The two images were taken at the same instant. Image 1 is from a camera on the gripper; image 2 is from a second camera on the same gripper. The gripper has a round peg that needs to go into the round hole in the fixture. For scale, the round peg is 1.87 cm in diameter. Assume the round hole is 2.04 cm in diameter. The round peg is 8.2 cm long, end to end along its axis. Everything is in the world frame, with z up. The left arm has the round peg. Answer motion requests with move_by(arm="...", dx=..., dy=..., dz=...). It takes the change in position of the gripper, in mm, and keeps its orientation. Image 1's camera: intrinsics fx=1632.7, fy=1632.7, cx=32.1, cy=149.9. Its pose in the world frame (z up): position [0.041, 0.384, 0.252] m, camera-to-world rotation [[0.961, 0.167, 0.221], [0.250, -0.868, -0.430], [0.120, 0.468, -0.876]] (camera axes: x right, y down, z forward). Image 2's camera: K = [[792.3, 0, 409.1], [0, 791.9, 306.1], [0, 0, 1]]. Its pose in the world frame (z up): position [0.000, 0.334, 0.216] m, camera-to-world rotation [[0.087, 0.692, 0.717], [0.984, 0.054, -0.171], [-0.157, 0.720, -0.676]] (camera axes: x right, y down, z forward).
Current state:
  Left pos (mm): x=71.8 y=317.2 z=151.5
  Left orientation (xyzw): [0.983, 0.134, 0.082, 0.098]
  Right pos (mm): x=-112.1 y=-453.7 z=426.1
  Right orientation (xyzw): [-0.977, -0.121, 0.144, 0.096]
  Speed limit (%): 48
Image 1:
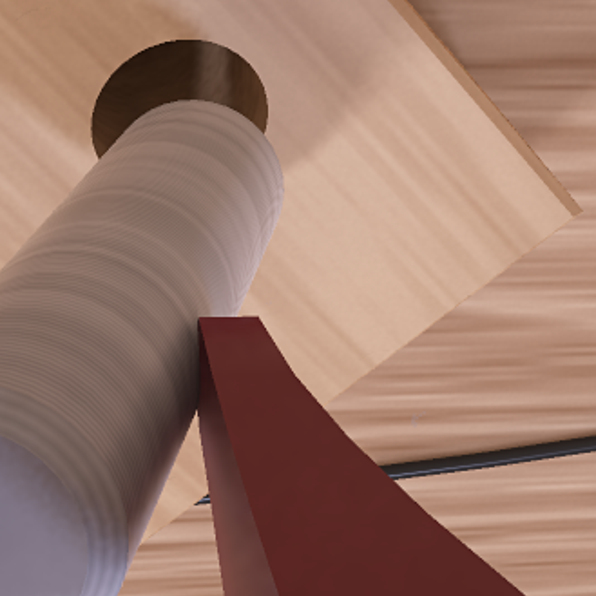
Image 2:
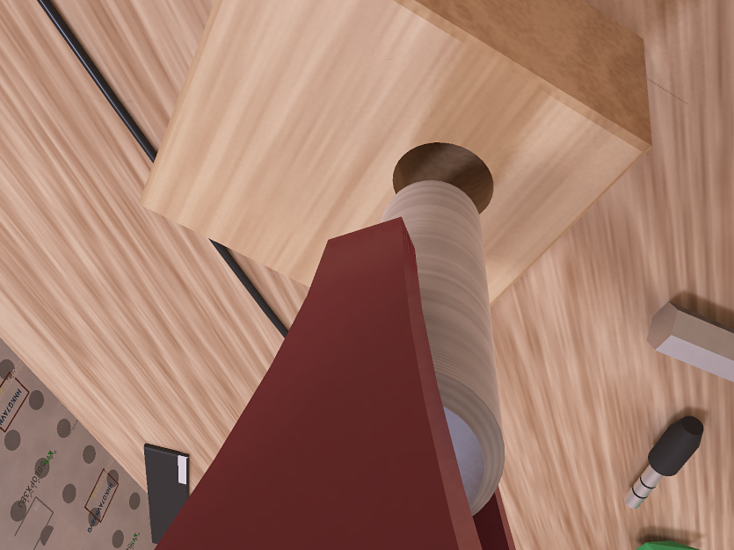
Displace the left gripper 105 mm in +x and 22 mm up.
move_by(arm="left", dx=105.0, dy=0.0, dz=22.0)
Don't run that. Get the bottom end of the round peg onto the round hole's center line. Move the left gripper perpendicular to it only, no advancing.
move_by(arm="left", dx=0.8, dy=0.3, dz=0.0)
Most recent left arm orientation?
[0.983, 0.134, 0.082, 0.098]
